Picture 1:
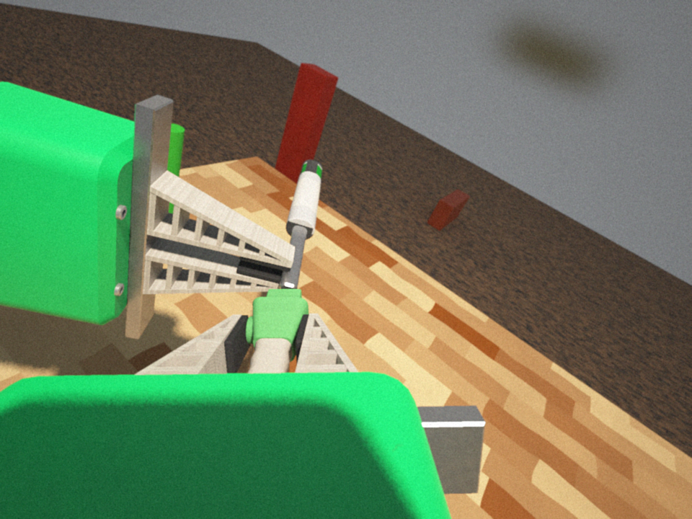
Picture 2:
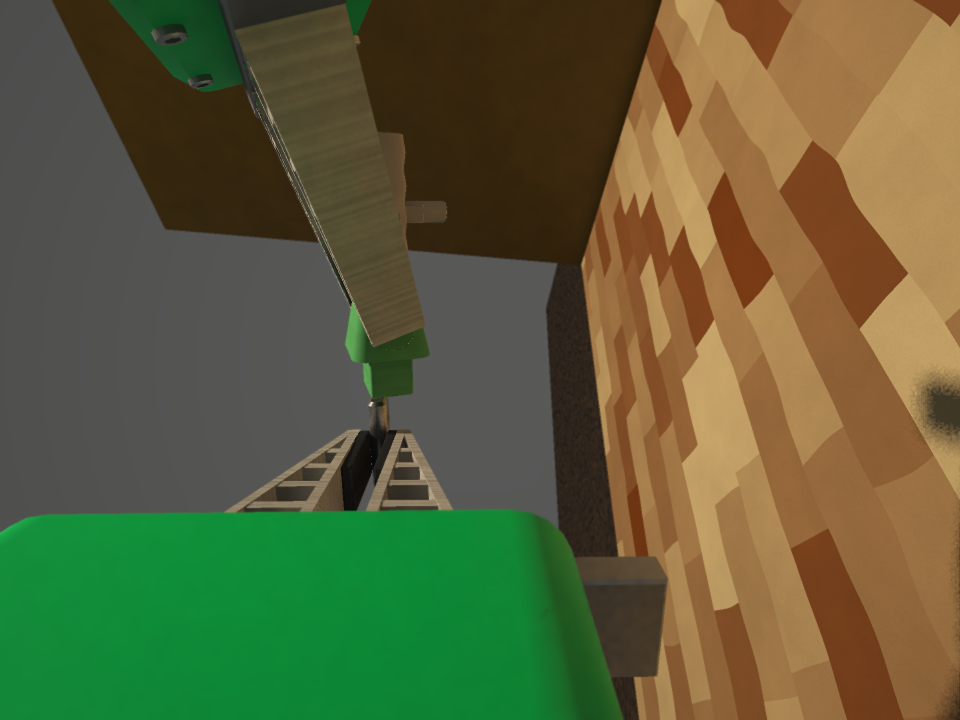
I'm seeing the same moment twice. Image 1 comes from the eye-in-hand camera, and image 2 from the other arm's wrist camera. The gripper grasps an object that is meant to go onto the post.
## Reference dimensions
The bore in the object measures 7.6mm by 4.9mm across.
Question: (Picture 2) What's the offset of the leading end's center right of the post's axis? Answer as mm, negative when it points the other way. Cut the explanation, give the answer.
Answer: 2.7

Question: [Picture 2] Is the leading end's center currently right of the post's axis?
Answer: yes

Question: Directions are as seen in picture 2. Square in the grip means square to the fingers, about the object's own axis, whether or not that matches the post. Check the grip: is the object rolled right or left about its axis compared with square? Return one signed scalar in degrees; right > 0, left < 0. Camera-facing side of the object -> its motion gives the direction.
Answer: 0

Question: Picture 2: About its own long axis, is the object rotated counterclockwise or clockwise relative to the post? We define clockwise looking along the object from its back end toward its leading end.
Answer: counterclockwise

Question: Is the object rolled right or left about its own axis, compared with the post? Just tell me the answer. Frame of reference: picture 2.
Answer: right

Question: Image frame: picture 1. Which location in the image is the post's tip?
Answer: [288, 289]

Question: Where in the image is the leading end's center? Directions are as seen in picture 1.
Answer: [285, 298]

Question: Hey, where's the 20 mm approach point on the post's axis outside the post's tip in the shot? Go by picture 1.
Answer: [281, 323]

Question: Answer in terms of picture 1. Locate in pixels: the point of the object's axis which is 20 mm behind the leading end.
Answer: [277, 334]

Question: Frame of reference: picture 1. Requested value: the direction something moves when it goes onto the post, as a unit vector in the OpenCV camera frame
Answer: [-0.01, -0.53, 0.85]

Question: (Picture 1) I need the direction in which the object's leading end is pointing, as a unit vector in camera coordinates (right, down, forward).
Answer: [0.01, -0.54, 0.84]

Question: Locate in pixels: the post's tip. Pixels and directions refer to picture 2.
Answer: [377, 398]

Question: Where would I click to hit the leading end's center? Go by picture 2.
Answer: [388, 387]

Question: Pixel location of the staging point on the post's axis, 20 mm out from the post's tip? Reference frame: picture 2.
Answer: [372, 320]

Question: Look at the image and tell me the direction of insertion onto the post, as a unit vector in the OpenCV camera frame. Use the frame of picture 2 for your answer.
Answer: [0.00, 0.96, 0.29]

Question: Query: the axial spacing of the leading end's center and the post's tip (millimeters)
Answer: 2.8

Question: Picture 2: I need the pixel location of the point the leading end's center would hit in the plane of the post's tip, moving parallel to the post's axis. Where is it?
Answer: [388, 397]

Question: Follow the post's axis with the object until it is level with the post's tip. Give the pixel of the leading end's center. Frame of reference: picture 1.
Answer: [286, 294]
